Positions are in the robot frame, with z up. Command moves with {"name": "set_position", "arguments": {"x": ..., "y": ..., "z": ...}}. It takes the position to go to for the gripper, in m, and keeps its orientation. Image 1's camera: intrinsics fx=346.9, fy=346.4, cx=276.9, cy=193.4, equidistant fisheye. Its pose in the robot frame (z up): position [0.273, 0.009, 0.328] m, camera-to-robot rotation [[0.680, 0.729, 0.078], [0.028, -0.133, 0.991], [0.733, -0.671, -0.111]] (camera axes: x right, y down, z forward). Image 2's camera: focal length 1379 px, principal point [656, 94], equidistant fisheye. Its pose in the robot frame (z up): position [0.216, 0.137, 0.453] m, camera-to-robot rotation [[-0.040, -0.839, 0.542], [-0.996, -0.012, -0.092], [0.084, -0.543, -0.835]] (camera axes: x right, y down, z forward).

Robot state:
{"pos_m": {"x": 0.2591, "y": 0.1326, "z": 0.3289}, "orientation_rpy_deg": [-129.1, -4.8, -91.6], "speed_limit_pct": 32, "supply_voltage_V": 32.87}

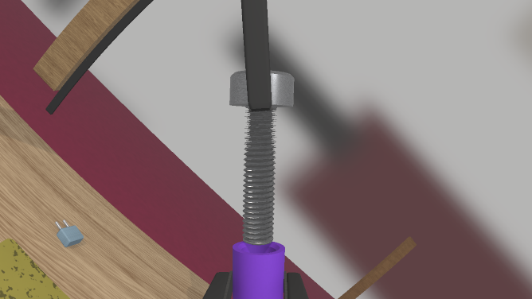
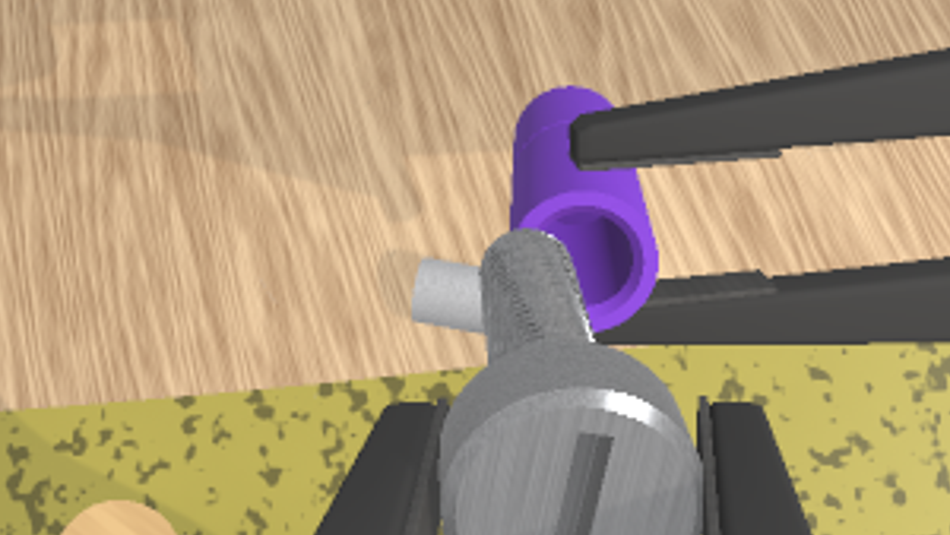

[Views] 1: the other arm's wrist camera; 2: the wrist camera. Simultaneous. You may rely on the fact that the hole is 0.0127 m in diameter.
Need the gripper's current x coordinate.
0.2591 m
